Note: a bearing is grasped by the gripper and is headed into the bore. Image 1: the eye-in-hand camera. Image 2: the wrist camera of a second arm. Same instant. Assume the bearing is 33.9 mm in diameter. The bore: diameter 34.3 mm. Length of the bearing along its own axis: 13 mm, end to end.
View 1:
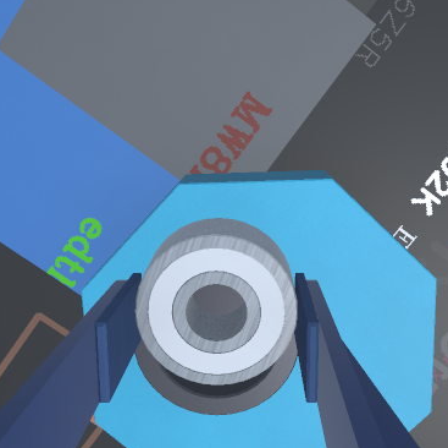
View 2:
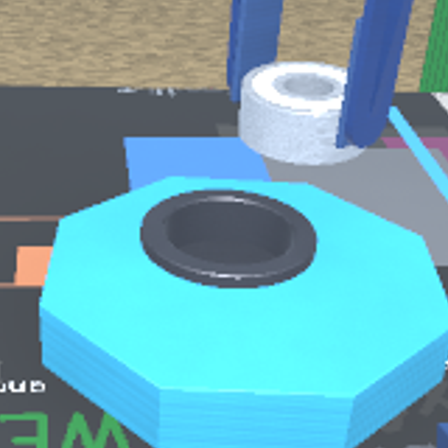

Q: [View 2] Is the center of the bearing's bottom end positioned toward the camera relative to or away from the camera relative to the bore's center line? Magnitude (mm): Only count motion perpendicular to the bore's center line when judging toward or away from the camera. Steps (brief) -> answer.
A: View 2: leading end at [303, 134], bore at [229, 229]
View 1: leading end at [219, 289], bore at [216, 340]
Let g be the gap along the axis, d the offset away from view 2's camera, and s the offset to the right in view 2
s ≈ 16.5 mm
In view 2 it looks 26.1 mm out along the axis: 0.87 g + 0.49 d - 0.02 s = 26.1
In view 1 it looks -11.5 mm out along the axis: 0.42 g - 0.6 d - 0.68 s = -11.5
Solving: g = 21.6 mm, d = 15.6 mm
Final answer: Away, 15.6 mm
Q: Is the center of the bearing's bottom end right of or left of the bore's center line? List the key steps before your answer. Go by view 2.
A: Leading end at [303, 134], bore at [229, 229]
Gap along the axis ≈ 21.5 mm
Pushed straight in, it lands at [293, 207]
Its miss has a component of 61.6 px right
Scale that way ≈ 3.73 px/mm
Offset = 61.6 / 3.73 = 16.5 mm
Final answer: Right
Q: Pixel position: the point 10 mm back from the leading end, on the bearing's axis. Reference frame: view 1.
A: [217, 306]
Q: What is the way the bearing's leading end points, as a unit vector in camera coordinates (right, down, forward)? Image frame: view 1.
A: [-0.01, -0.26, 0.97]
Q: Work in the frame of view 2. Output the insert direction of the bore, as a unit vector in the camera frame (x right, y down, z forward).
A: [-0.07, 0.81, 0.58]
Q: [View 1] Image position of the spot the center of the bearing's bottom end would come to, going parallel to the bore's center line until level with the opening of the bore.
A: [224, 261]
